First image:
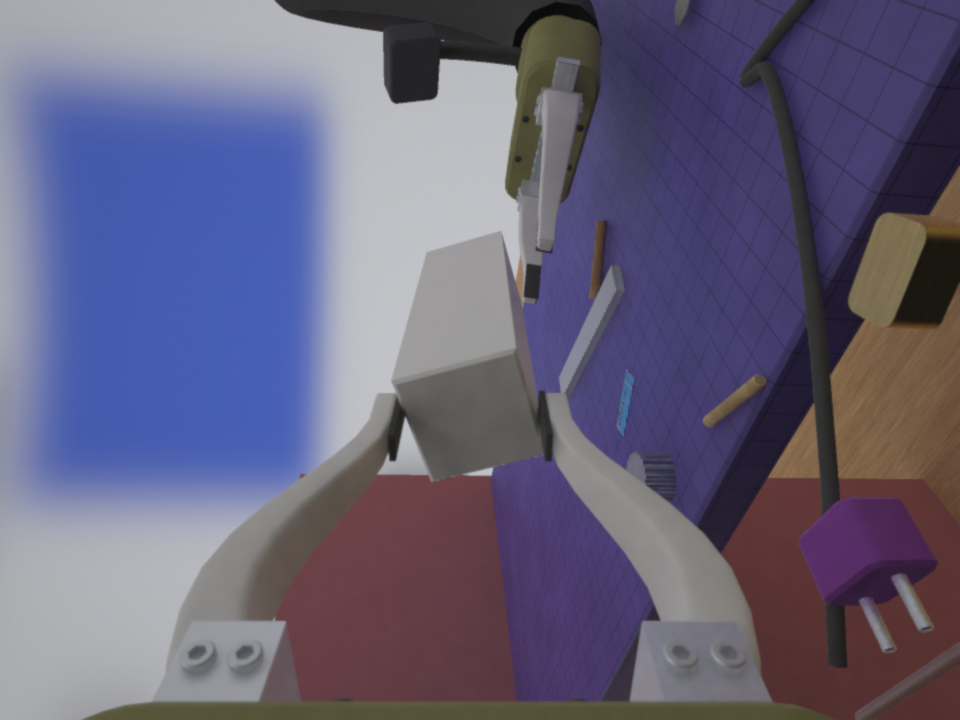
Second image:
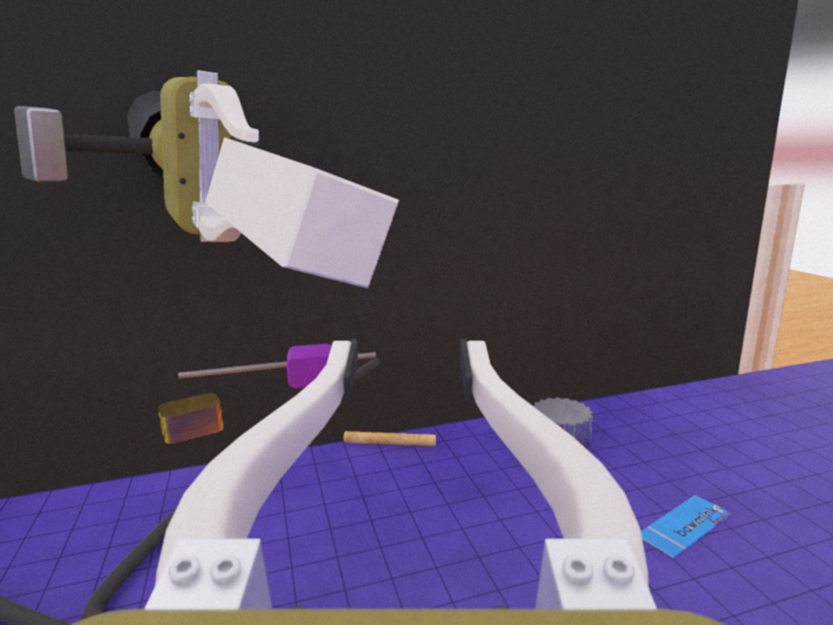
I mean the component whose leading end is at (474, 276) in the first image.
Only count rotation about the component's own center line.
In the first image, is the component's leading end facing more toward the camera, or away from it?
Away

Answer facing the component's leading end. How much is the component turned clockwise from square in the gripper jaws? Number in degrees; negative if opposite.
16
